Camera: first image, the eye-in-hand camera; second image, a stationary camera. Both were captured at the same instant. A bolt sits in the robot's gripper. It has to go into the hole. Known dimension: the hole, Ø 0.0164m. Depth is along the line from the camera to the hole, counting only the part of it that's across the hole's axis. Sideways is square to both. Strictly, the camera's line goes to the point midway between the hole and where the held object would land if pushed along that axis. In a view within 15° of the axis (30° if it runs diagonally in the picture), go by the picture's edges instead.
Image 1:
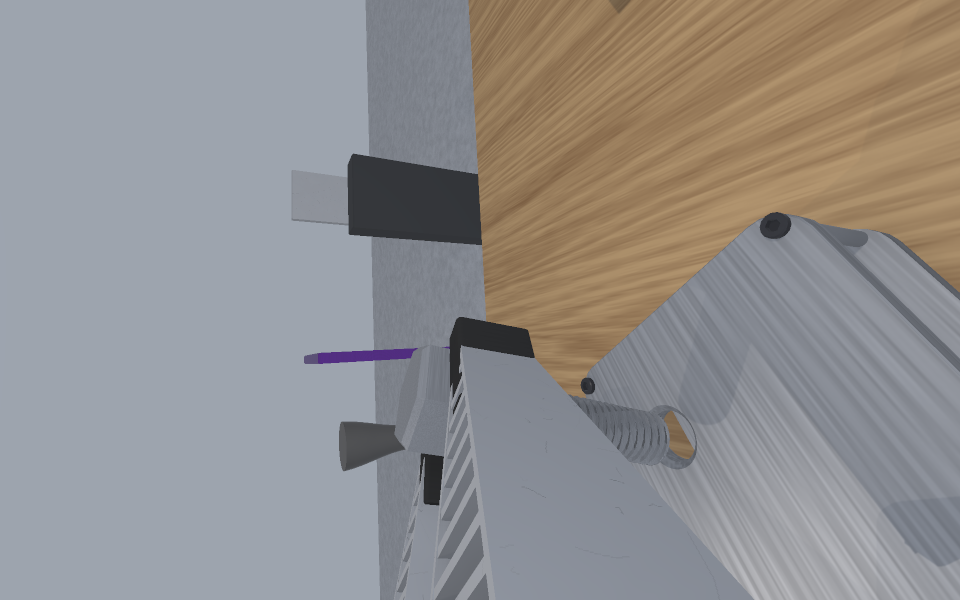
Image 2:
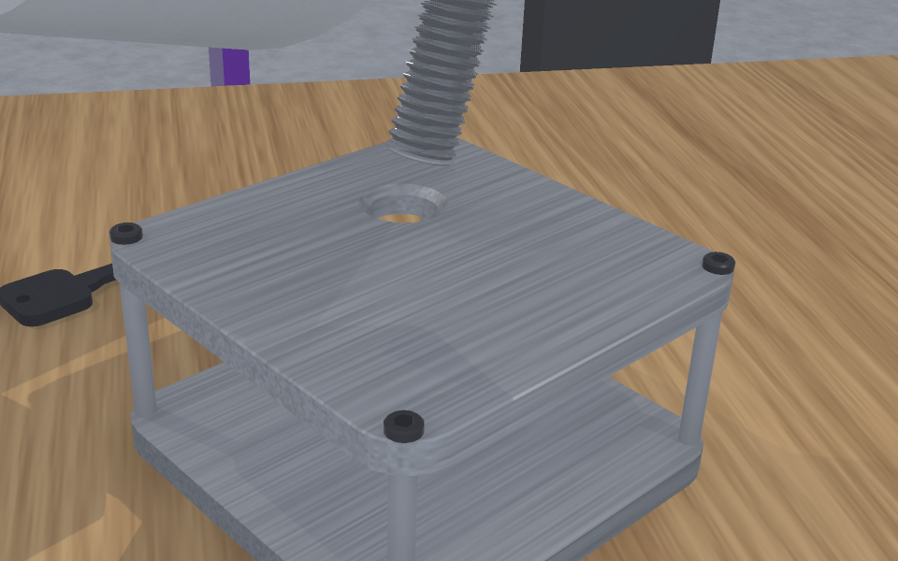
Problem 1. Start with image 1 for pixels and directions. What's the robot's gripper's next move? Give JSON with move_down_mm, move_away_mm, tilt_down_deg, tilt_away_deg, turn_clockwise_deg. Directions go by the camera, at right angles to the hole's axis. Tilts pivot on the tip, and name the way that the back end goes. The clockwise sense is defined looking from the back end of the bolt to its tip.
{"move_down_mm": 0.4, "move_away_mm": 5.9, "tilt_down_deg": 17, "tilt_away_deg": -3, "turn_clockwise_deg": 0}
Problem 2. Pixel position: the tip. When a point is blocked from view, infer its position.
(651, 438)
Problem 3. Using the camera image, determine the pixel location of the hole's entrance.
(668, 436)
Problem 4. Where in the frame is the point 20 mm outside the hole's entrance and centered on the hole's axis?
(624, 445)
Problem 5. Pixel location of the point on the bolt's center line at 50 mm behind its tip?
(501, 410)
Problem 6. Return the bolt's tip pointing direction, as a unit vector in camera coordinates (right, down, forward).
[0.92, 0.24, 0.29]
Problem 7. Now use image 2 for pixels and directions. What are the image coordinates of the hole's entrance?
(403, 202)
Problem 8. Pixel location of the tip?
(419, 155)
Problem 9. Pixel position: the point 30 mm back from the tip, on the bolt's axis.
(454, 20)
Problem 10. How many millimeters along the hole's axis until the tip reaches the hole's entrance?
14.1 mm
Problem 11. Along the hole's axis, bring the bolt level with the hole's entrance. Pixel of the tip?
(417, 212)
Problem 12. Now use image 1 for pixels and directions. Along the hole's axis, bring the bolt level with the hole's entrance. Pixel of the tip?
(682, 432)
